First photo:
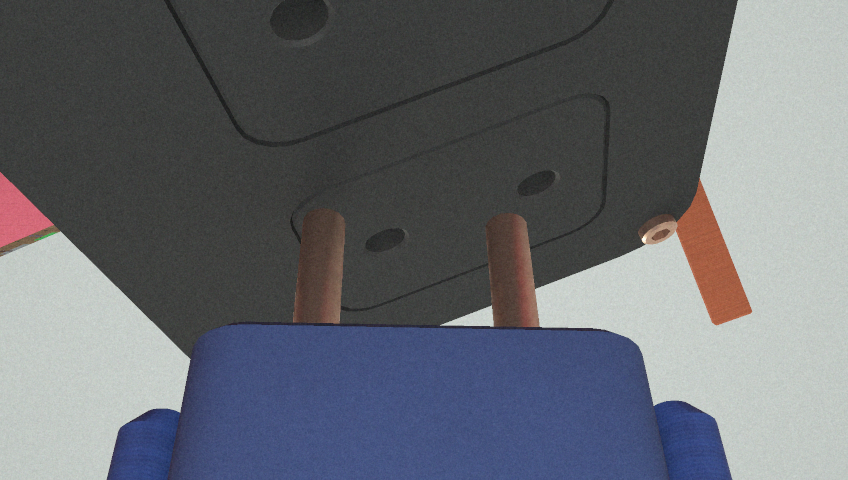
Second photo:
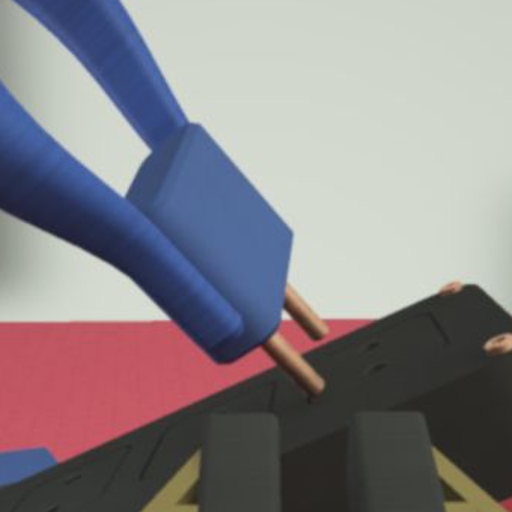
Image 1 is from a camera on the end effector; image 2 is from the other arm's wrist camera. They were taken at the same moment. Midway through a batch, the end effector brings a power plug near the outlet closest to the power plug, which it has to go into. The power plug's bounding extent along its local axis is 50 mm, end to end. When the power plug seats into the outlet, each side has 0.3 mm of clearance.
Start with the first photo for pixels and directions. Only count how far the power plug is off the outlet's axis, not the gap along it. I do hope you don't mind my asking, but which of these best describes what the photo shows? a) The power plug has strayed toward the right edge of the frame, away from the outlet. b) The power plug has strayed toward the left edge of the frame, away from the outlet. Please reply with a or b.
b
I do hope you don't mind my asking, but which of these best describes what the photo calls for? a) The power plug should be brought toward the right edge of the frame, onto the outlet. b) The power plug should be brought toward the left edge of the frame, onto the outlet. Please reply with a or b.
a
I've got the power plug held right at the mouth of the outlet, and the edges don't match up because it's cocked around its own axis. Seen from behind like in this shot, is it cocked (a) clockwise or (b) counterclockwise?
a
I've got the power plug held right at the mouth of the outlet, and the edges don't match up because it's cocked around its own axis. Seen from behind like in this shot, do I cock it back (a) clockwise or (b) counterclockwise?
b
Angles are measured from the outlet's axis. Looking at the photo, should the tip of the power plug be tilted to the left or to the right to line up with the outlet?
To the left.
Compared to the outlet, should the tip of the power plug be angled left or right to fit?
Left.
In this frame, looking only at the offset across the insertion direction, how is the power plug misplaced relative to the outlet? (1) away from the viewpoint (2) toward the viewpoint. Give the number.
2
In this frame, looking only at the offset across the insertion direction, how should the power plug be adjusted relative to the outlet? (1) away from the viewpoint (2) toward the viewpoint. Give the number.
1
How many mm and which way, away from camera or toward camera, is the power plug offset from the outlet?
10.5 mm toward the camera.
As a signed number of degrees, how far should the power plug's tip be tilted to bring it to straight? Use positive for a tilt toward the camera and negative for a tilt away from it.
+15.6°
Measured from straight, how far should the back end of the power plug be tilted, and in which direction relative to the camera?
15.6°, away from the camera
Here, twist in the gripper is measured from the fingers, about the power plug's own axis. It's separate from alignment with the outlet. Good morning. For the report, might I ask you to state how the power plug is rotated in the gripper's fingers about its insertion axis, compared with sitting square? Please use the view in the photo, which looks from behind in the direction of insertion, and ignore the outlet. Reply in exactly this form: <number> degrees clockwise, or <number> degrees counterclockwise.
3.1 degrees clockwise
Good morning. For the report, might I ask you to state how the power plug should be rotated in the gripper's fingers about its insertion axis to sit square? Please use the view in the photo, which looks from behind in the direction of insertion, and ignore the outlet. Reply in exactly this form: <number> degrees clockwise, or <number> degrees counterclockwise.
3.1 degrees counterclockwise
